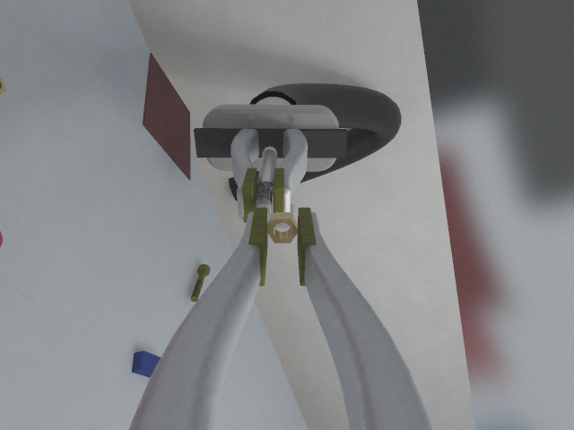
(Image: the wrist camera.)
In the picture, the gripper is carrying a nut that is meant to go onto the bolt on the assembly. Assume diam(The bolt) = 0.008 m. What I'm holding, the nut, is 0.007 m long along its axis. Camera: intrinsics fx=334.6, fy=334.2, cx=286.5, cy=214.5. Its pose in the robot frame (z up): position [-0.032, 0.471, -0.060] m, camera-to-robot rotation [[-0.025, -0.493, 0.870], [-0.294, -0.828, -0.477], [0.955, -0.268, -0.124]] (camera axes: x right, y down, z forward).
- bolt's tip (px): x=263, y=211
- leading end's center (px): x=282, y=224
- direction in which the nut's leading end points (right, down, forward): [-0.01, -0.46, 0.89]
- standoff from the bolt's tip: 11.2 mm
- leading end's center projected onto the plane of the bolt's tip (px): x=282, y=213

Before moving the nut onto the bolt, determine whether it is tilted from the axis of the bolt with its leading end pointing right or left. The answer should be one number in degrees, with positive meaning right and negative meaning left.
0

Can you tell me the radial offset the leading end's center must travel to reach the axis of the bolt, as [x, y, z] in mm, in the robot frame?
[0.2, 4.1, -9.0]

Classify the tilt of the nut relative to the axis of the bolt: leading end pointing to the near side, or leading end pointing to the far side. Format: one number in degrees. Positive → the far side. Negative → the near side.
0

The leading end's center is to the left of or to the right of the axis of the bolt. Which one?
right

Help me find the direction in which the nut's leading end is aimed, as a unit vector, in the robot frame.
[1.00, -0.04, 0.00]
